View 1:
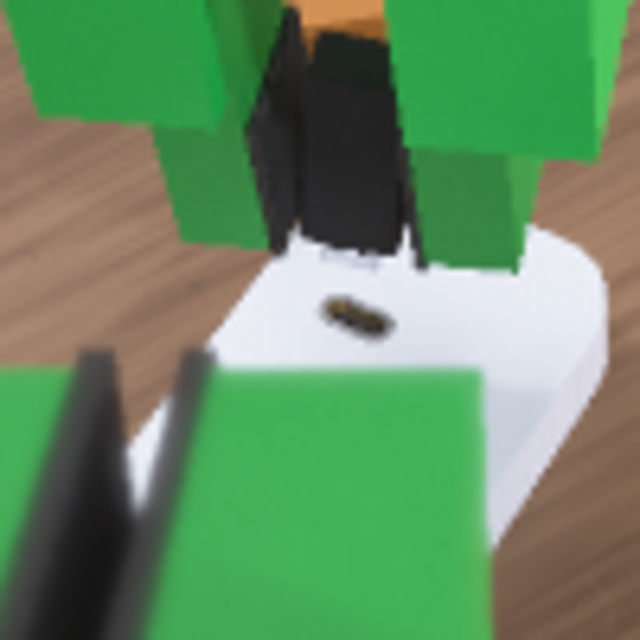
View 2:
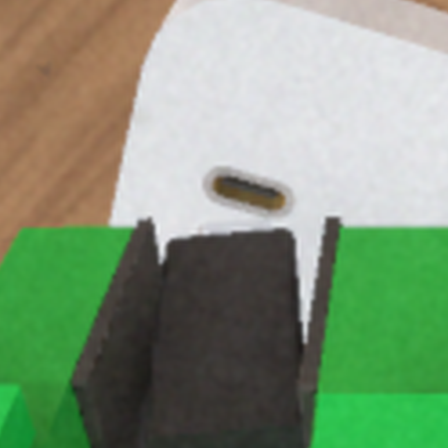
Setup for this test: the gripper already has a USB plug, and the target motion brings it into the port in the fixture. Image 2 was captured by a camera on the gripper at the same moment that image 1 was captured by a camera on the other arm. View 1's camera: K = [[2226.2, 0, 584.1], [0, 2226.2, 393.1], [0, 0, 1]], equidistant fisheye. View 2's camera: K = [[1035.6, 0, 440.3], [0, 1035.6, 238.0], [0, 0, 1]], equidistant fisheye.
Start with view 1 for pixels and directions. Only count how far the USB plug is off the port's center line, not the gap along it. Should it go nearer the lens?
Yes
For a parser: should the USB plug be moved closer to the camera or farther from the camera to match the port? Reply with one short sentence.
It should be moved closer to the camera.
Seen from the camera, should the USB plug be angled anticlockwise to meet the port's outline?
No
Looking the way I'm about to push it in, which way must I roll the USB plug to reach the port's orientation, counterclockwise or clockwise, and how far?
Clockwise, 20°.
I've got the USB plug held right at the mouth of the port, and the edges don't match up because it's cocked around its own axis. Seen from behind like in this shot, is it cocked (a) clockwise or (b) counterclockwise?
b
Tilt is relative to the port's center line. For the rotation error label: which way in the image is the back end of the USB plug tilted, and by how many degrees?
Right, 9°
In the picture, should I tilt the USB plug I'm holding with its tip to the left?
No
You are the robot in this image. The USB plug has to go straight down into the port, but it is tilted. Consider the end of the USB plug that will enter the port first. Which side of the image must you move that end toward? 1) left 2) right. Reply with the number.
2
